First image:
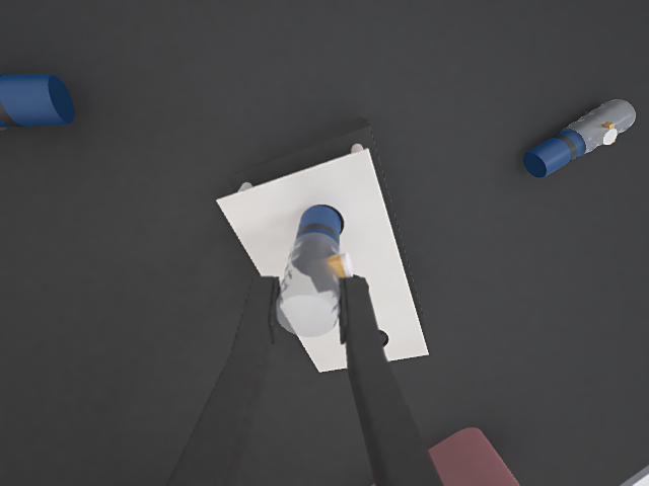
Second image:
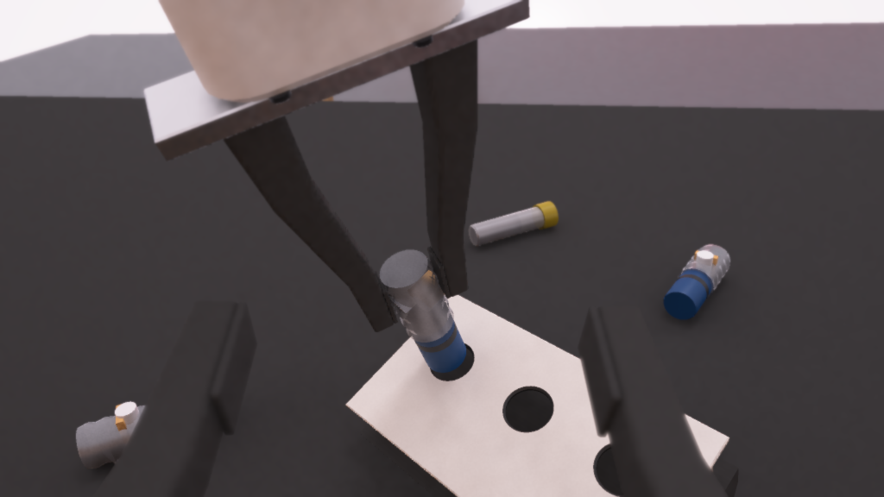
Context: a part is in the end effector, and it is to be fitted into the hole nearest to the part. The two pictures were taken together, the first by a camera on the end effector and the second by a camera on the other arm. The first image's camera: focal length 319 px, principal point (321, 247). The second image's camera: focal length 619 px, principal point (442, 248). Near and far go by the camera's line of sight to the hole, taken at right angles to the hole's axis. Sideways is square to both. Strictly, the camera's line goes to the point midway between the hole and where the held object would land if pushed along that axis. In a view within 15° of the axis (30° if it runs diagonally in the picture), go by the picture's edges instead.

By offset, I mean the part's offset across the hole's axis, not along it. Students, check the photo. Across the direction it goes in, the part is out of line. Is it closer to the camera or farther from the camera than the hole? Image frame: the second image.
Farther

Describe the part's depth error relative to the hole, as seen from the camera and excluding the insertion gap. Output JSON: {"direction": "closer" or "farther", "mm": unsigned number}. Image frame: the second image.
{"direction": "farther", "mm": 2}

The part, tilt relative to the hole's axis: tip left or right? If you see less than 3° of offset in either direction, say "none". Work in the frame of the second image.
none

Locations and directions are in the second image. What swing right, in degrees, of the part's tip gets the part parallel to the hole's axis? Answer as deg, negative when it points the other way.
0

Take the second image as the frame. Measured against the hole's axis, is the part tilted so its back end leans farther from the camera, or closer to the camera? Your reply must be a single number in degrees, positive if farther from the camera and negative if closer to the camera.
-1

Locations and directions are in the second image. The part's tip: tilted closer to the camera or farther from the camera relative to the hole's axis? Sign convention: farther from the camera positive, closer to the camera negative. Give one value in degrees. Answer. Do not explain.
+1
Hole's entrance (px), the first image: (322, 223)
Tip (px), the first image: (320, 222)
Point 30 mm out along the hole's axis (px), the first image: (316, 266)
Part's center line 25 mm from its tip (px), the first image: (315, 258)
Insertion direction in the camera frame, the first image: [0.08, -0.56, 0.82]
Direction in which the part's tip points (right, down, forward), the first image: [0.07, -0.58, 0.81]
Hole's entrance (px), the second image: (451, 360)
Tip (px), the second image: (446, 355)
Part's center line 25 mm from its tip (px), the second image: (427, 317)
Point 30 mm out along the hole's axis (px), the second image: (428, 314)
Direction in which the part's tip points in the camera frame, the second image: [0.28, 0.68, 0.68]
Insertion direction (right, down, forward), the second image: [0.29, 0.69, 0.67]
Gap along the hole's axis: 2 mm
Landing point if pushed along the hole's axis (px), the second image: (448, 358)
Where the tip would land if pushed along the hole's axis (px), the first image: (320, 219)
